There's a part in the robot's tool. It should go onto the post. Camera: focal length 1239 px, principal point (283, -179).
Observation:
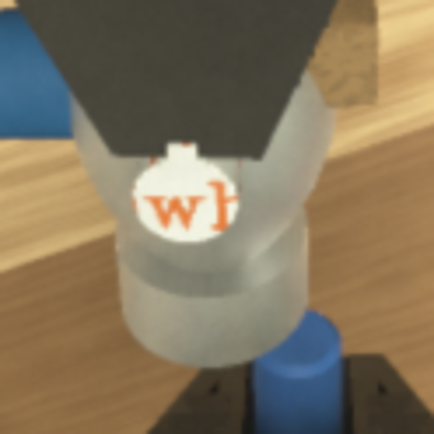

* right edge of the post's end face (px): (334, 335)
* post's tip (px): (297, 336)
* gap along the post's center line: 0.0056 m
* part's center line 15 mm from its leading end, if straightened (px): (210, 175)
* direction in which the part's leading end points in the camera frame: [0.02, 0.91, 0.42]

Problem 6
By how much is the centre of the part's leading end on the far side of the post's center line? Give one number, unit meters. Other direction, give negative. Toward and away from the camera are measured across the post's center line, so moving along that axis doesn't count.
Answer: 0.0007
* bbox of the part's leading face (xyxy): [122, 227, 307, 368]
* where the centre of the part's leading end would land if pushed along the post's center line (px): (217, 335)
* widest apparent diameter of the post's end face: 74 px
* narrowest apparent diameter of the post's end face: 58 px
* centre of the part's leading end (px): (215, 293)
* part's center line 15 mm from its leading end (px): (208, 177)
